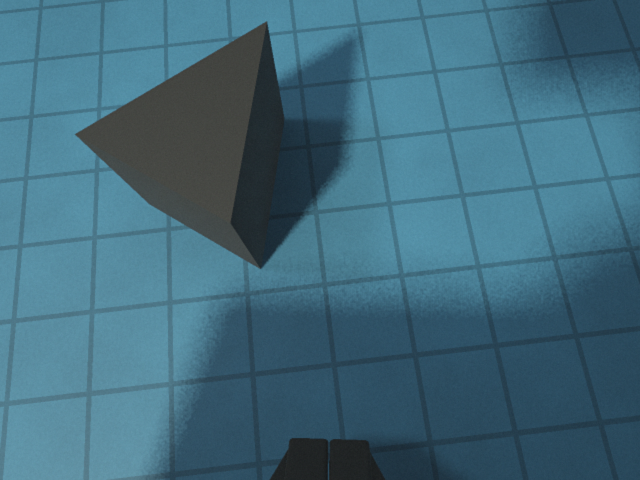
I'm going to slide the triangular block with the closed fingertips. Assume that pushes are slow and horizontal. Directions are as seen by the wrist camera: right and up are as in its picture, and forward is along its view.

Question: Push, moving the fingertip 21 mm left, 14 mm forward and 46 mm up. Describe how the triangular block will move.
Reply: It slides along with almost no turn.

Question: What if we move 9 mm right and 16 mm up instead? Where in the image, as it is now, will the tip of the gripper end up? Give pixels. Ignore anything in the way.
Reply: (371, 375)
